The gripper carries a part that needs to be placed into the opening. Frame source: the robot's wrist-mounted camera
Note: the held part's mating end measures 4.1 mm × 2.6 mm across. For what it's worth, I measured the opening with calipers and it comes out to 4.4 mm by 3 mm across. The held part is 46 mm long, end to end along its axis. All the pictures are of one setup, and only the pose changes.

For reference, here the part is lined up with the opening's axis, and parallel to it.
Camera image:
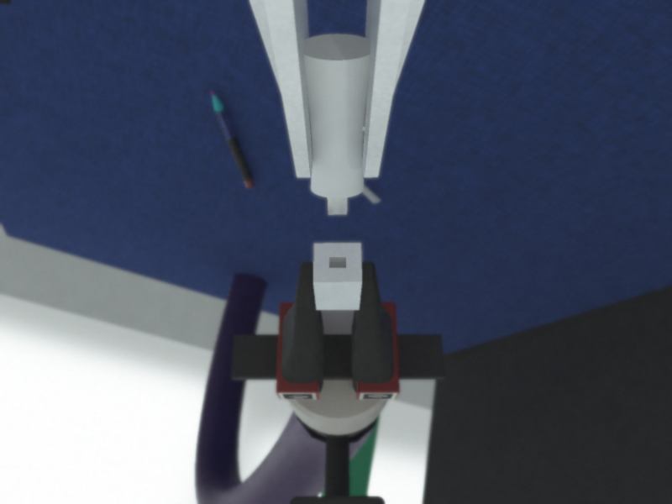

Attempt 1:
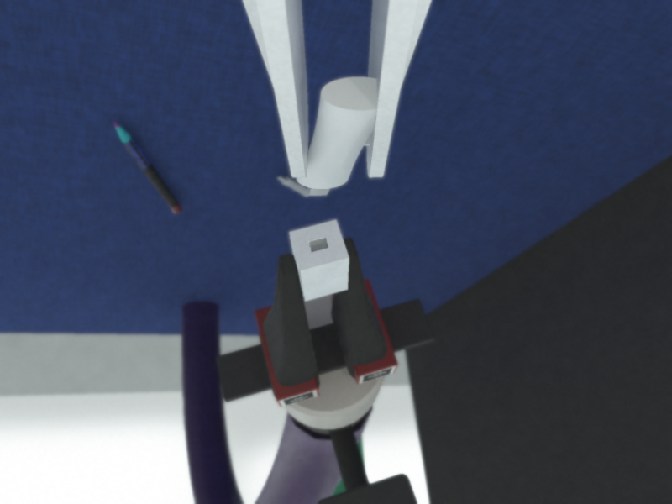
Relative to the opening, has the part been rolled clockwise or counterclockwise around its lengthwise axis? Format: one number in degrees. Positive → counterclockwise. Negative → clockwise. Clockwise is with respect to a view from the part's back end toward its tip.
-10.8

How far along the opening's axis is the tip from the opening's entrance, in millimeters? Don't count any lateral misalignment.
21.9 mm

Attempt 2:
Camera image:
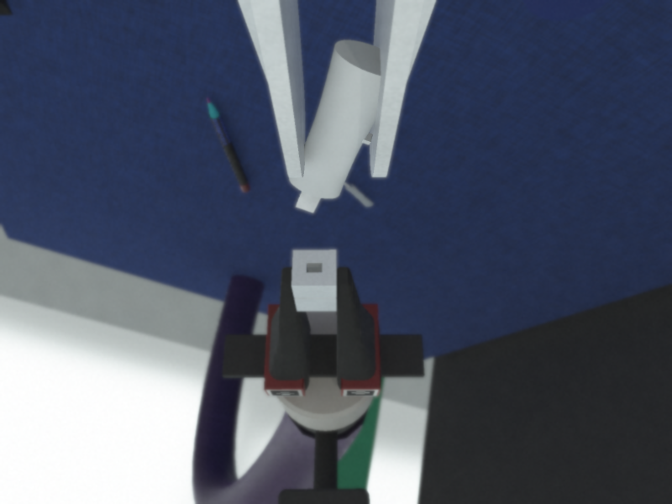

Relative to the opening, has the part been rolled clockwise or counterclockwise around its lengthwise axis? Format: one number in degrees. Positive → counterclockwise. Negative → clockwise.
-13.4

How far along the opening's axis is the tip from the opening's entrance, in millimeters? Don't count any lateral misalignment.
41.5 mm

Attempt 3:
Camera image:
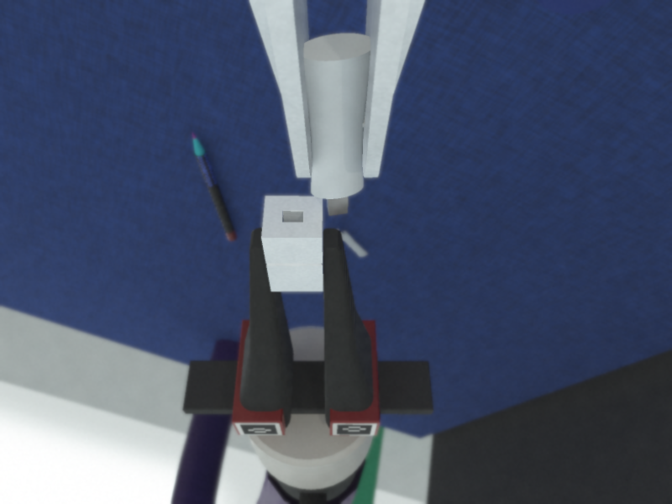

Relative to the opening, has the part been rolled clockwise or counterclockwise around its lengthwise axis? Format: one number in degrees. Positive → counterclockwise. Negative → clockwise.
9.3

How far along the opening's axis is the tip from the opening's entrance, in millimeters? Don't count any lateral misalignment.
0.4 mm

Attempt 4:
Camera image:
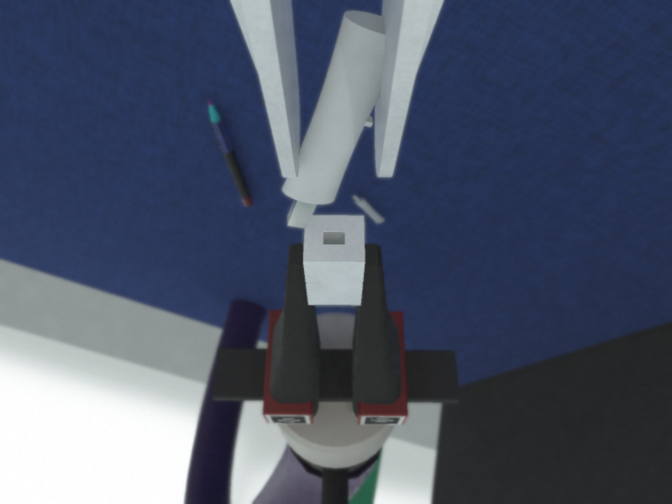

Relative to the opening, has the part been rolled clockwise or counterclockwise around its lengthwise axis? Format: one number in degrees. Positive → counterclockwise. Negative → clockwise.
2.3

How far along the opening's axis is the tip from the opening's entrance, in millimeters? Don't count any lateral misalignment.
1.6 mm

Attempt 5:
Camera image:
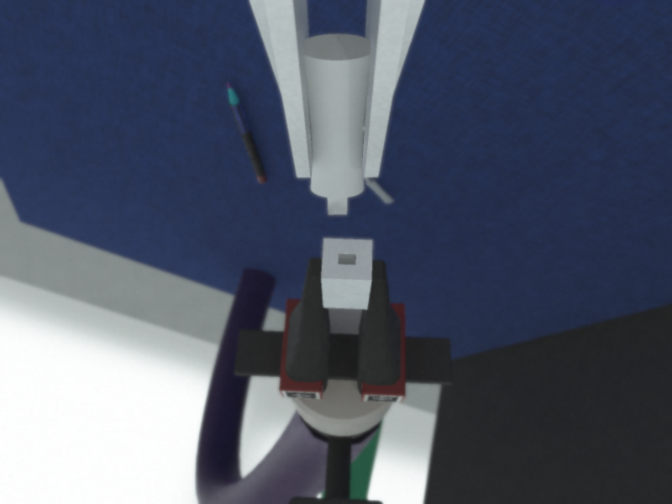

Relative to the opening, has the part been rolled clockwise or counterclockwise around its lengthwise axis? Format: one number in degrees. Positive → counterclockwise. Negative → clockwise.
2.6

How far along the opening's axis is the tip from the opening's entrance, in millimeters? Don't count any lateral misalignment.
23.8 mm

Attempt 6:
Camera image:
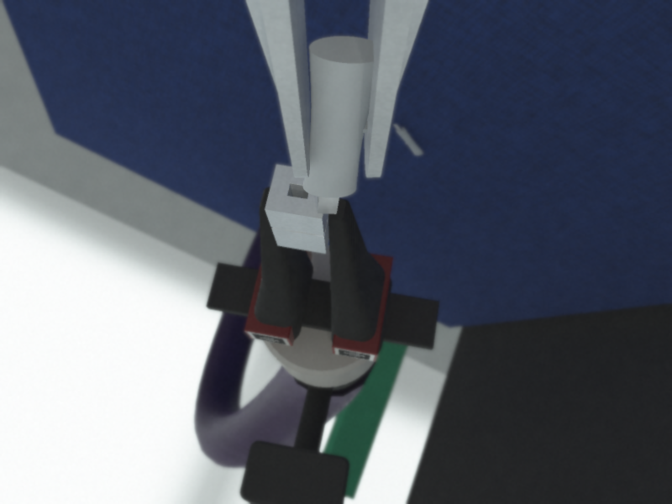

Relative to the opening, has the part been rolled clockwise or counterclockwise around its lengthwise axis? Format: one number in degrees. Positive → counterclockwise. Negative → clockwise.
10.8

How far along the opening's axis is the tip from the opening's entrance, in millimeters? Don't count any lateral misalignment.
0.4 mm

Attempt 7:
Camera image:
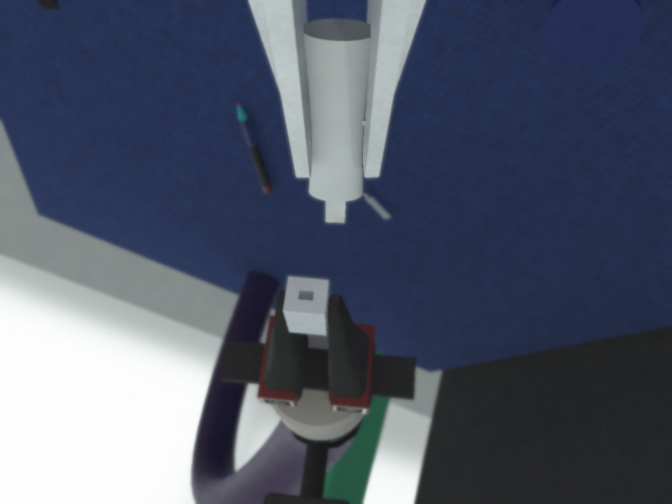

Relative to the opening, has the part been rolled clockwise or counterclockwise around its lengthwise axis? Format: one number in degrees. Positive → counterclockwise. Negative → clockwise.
3.7

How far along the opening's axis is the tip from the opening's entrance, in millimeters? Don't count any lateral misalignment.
53.0 mm
